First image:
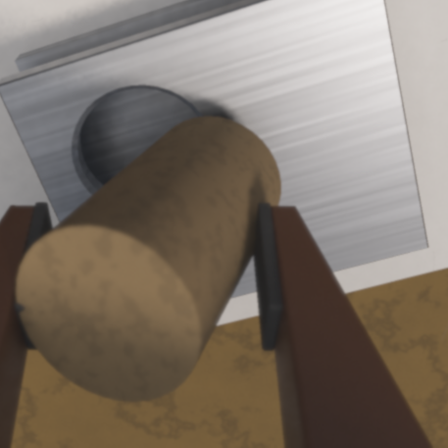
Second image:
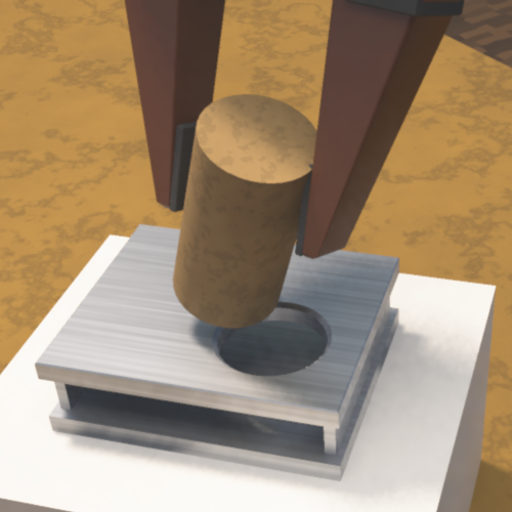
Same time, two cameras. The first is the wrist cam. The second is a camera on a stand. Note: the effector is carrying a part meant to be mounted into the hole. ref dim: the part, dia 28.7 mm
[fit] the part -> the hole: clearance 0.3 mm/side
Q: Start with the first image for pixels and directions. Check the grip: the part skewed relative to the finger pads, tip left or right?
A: right

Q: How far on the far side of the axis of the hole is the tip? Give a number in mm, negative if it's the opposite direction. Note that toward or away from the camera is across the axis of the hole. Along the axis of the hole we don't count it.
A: 2

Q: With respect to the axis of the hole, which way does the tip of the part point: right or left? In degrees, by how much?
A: right, 20°

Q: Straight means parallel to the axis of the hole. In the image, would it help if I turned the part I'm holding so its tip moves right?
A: No

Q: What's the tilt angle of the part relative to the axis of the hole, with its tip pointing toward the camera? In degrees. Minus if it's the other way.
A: -4

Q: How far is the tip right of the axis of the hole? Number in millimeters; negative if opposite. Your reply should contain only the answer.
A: 15
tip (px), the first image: [213, 182]
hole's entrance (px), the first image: [142, 153]
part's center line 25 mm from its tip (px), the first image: [172, 233]
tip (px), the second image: [227, 285]
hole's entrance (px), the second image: [272, 337]
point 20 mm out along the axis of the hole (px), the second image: [266, 275]
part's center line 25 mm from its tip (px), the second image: [241, 221]
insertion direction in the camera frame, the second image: [0.02, 0.77, 0.64]
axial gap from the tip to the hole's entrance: 10 mm
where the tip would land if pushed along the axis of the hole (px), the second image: [230, 315]
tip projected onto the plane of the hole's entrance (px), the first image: [211, 161]
